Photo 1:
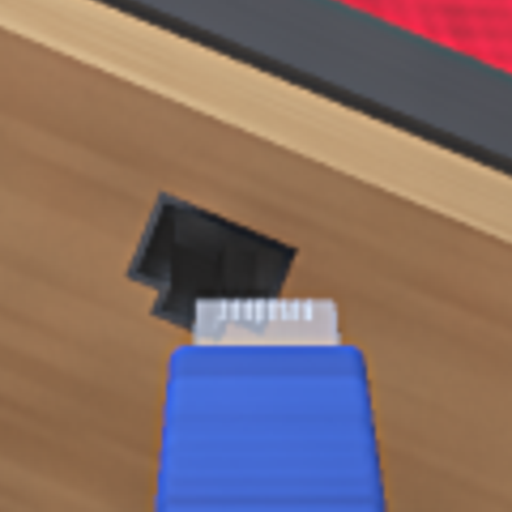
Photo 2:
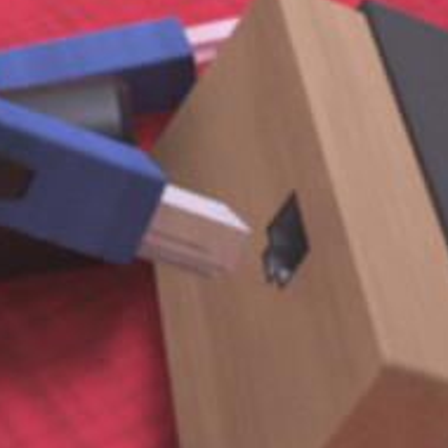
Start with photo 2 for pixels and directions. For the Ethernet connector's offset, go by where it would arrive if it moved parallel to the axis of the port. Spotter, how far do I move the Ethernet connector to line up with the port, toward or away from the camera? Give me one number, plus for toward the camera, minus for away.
-4.3 mm
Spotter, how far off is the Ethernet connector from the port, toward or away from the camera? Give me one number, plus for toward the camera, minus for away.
+4.3 mm
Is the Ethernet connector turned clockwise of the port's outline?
No.
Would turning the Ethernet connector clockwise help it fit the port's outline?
Yes.
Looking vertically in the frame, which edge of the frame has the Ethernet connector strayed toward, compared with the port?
The bottom edge
